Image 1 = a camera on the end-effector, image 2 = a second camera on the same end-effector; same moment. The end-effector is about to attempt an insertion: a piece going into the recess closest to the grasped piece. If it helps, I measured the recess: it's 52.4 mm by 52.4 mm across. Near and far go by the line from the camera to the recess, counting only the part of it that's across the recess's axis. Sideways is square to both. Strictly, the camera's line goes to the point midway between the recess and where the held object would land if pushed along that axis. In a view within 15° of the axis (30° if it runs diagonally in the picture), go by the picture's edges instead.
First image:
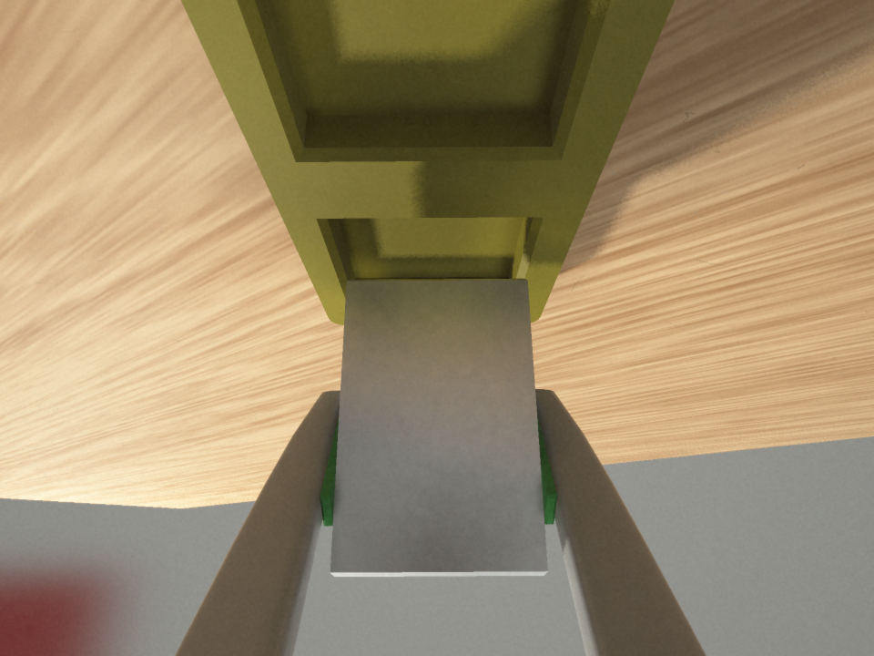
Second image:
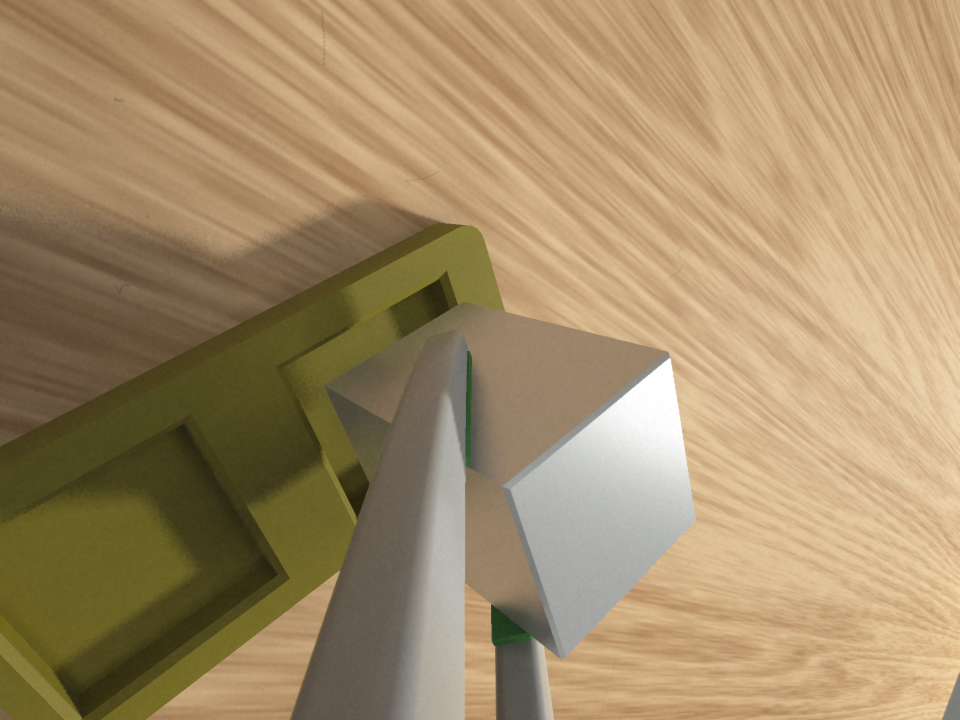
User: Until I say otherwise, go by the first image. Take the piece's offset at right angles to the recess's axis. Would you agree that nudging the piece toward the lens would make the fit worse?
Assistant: Yes
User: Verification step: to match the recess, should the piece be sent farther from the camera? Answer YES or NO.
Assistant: YES
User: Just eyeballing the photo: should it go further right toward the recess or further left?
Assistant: It should go further left.
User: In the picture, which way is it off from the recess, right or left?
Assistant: right
